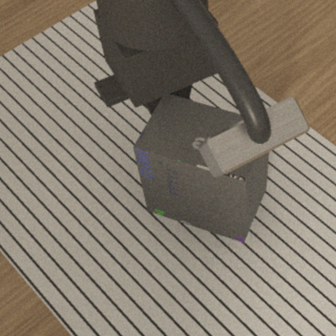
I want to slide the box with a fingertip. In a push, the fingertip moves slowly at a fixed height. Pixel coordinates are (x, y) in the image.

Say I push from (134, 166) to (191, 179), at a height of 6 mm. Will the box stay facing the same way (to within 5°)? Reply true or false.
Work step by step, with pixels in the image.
In the image, it goes mostly right.
The center of mass is at (205, 170). Projected to the push's height, it's at (207, 195).
The push's line passes above the center of mass.
Pushing right, above the center of mass, turns it clockwise.
Answer: false
